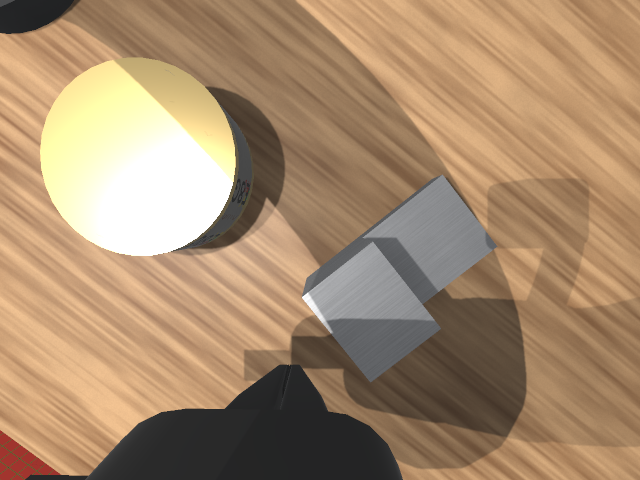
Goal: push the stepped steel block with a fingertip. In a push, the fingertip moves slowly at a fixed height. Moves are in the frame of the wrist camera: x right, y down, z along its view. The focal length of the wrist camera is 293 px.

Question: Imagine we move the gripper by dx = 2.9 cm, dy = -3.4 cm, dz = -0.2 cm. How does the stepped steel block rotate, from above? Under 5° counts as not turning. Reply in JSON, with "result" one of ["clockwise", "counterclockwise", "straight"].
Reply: {"result": "clockwise"}

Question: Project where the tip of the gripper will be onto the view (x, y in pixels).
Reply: [355, 296]

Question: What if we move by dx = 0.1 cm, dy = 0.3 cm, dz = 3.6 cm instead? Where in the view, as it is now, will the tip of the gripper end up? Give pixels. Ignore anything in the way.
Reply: [298, 348]

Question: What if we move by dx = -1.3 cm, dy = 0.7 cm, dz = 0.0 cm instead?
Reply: [259, 387]
